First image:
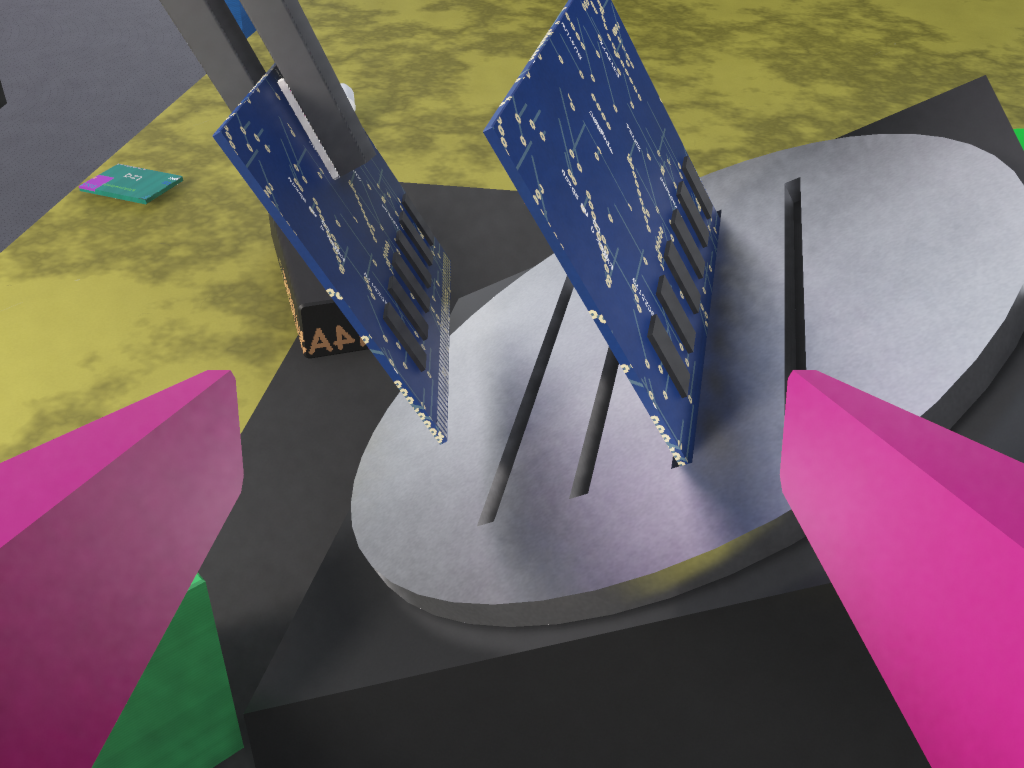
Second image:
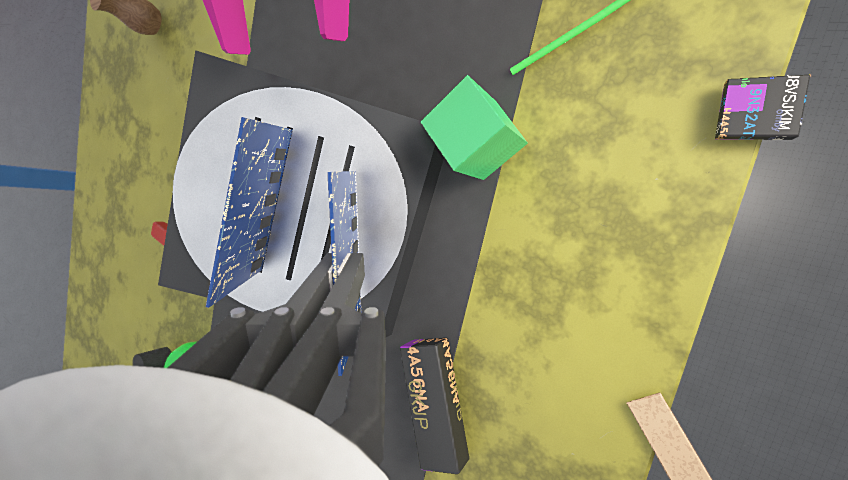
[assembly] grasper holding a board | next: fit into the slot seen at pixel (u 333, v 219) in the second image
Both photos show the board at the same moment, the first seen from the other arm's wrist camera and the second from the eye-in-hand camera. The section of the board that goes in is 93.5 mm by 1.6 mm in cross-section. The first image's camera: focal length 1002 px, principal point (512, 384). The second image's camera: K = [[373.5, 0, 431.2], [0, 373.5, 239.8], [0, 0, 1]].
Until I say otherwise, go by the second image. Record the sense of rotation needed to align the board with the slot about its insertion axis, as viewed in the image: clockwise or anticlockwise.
clockwise
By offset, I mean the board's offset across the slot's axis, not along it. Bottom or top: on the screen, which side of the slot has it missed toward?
bottom
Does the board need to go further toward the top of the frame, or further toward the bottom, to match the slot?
Further toward the top
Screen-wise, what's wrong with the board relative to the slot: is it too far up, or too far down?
It's too far down on the screen.
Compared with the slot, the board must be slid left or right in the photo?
Left
